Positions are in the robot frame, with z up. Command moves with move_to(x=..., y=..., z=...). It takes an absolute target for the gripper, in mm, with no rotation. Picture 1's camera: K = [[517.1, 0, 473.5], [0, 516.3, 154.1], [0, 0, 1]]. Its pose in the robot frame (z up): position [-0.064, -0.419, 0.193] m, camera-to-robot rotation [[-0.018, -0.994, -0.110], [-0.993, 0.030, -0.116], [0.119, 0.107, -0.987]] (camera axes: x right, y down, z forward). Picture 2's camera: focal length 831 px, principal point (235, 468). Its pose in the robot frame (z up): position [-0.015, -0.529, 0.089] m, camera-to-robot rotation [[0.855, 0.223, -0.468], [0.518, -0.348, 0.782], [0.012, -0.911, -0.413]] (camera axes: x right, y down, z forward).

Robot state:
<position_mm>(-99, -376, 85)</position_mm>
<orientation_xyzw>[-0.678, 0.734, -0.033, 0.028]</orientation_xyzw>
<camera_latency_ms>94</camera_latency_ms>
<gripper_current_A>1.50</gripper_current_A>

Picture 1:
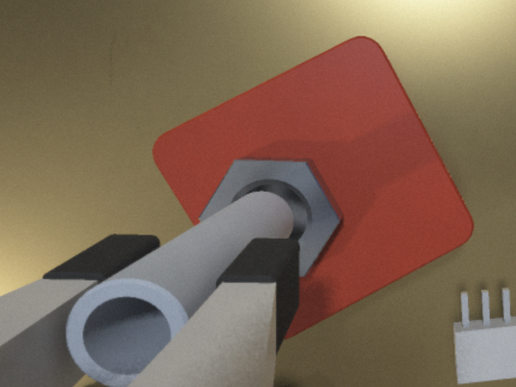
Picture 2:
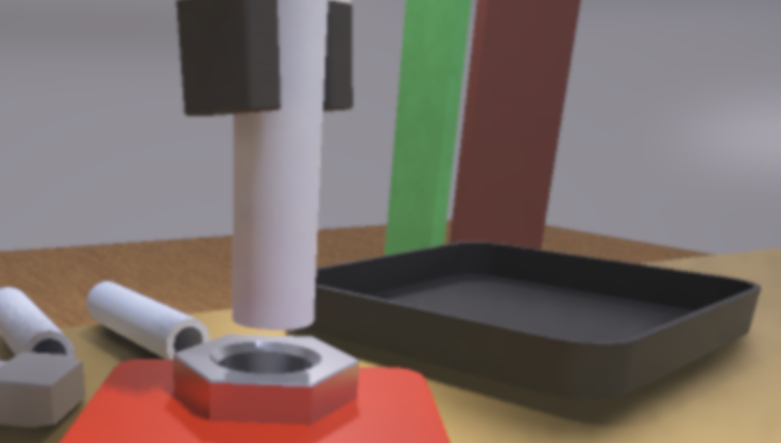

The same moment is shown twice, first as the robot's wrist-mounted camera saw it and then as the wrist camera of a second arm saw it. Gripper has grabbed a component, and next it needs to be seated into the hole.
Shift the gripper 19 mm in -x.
move_to(x=-118, y=-376, z=85)
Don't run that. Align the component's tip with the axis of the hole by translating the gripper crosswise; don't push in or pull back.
move_to(x=-101, y=-376, z=85)
